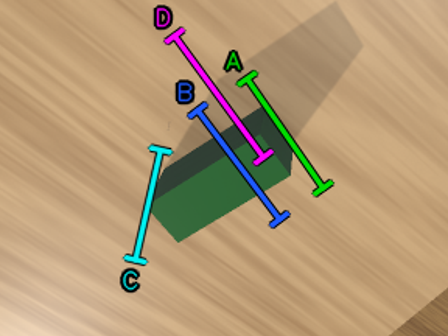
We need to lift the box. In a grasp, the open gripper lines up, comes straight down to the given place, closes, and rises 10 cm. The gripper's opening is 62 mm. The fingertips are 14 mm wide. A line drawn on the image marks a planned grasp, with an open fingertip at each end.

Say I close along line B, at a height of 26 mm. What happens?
It's held firmly, and lifts cleanly.
